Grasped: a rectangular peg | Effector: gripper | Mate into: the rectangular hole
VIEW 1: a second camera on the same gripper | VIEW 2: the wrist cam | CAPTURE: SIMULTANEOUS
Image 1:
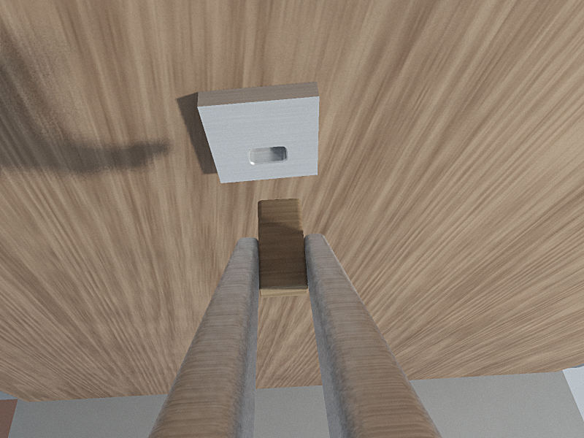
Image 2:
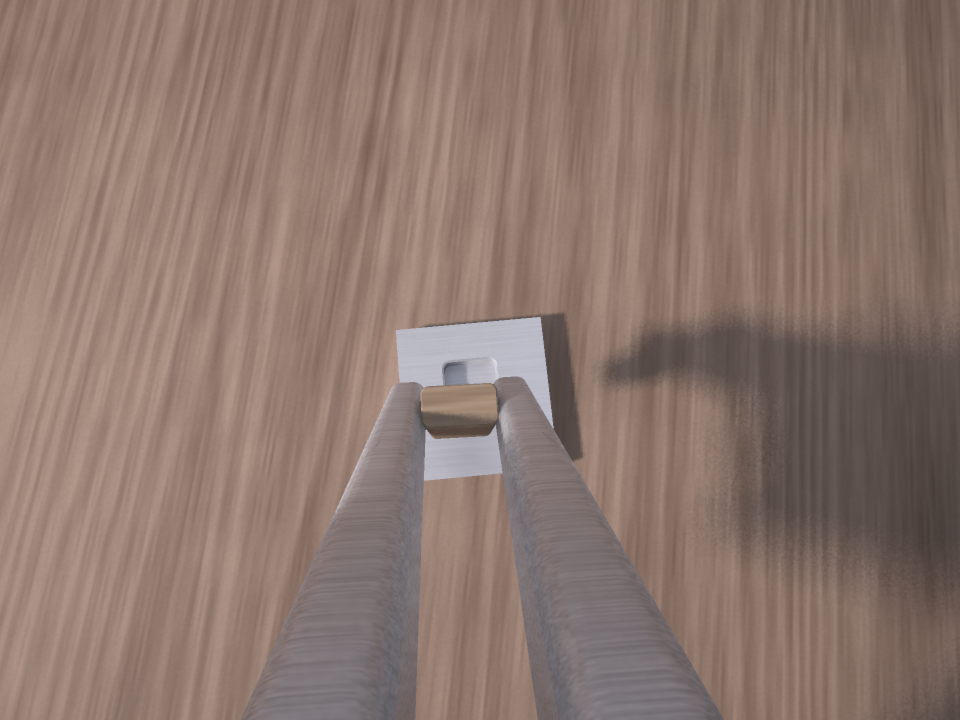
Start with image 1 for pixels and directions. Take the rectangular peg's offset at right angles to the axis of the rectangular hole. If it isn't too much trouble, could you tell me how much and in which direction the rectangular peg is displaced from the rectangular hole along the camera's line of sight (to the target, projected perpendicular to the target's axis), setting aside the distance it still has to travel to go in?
14.3 mm toward the camera
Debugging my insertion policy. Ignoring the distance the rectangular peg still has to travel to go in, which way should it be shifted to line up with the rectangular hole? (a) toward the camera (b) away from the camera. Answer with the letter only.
b
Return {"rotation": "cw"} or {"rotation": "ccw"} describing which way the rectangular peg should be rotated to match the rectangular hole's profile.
{"rotation": "ccw"}
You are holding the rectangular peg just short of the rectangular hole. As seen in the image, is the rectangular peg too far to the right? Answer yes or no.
Yes
